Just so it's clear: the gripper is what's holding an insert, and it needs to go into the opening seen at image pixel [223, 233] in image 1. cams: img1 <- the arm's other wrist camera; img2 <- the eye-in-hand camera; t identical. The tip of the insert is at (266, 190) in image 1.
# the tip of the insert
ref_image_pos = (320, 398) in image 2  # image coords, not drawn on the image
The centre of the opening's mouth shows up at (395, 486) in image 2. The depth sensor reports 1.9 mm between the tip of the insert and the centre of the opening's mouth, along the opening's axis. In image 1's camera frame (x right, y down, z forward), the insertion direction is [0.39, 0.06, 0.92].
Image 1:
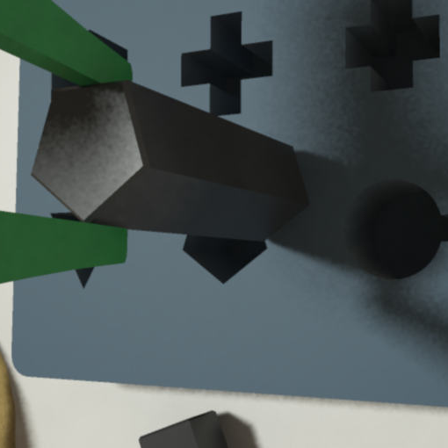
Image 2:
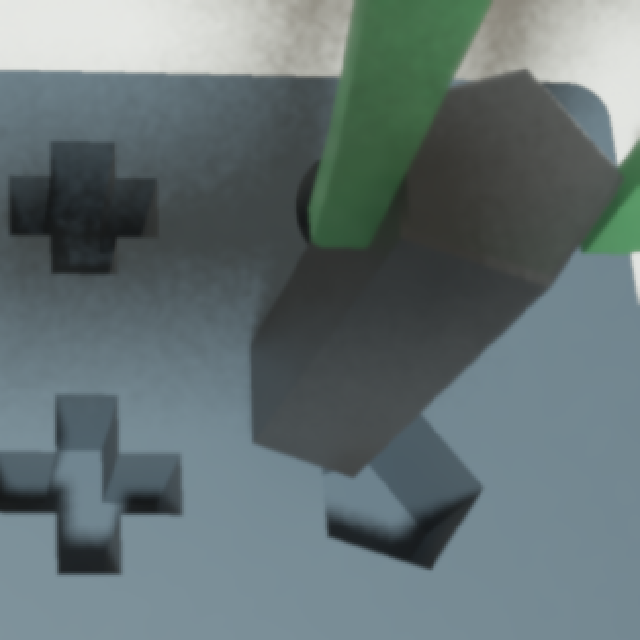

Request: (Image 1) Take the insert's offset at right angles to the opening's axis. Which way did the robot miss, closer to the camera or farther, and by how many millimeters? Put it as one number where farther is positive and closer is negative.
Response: -11 mm
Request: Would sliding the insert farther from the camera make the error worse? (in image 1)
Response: No
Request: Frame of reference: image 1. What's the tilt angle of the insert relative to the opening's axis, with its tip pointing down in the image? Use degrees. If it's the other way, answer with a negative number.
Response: -1
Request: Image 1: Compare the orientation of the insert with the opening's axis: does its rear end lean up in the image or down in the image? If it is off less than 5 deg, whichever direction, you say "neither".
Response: neither
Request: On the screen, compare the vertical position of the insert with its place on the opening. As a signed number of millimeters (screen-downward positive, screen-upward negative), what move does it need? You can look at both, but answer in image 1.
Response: +13 mm
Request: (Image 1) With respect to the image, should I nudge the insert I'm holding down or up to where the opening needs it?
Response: down
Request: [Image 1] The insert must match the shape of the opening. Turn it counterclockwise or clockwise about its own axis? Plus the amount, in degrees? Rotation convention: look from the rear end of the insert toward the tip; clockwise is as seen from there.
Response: Counterclockwise, 1 deg
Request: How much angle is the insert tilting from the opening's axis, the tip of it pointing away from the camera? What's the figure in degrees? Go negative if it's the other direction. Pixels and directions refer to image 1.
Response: -1
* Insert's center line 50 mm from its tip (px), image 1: (151, 162)
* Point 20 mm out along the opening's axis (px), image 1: (184, 228)
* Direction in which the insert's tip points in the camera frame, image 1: [0.41, 0.04, 0.91]
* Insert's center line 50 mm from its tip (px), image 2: (437, 251)
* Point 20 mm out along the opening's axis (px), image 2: (440, 442)
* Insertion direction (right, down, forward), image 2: [-0.04, 0.31, 0.95]
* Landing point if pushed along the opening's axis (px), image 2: (317, 403)
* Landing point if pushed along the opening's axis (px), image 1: (269, 191)
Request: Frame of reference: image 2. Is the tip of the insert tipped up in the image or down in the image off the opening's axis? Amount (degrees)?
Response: Up, 1 deg
